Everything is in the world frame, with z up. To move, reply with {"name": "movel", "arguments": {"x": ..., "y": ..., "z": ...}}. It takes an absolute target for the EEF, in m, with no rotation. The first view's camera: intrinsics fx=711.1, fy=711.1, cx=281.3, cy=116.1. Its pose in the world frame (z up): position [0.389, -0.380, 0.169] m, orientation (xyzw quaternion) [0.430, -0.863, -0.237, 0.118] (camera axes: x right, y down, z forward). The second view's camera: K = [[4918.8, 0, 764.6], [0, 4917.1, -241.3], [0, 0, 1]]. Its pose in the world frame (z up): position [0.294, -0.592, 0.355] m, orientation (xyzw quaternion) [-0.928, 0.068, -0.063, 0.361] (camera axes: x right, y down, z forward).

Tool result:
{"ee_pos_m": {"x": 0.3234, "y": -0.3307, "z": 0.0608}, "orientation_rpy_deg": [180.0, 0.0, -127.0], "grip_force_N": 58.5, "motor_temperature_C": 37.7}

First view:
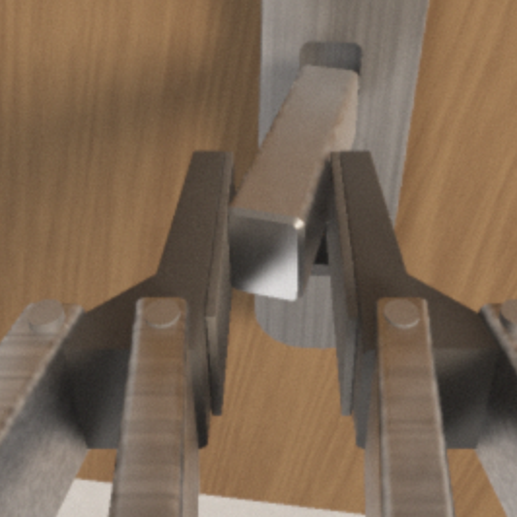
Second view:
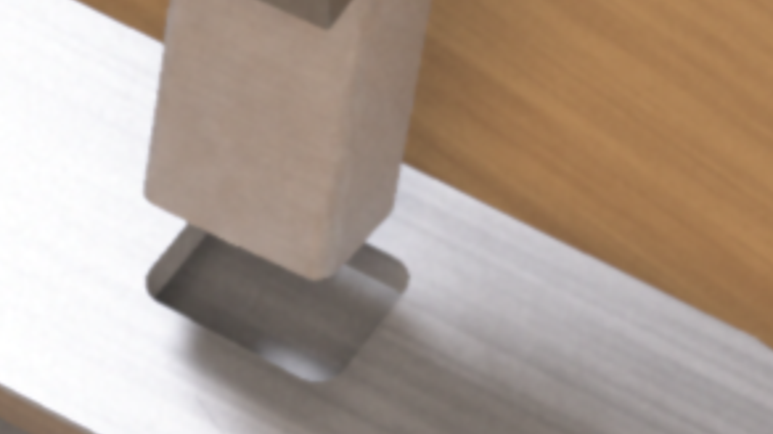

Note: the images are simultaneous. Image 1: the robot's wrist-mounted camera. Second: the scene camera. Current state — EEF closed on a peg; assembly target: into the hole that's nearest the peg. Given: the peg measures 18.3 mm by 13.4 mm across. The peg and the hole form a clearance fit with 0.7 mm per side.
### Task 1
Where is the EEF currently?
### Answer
{"x": 0.3234, "y": -0.3307, "z": 0.0608}
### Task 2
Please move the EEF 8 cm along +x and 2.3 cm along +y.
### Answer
{"name": "movel", "arguments": {"x": 0.4034, "y": -0.3077, "z": 0.0608}}
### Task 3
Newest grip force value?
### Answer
58.5 N
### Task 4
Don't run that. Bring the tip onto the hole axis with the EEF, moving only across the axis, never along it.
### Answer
{"name": "movel", "arguments": {"x": 0.3241, "y": -0.3318, "z": 0.0608}}
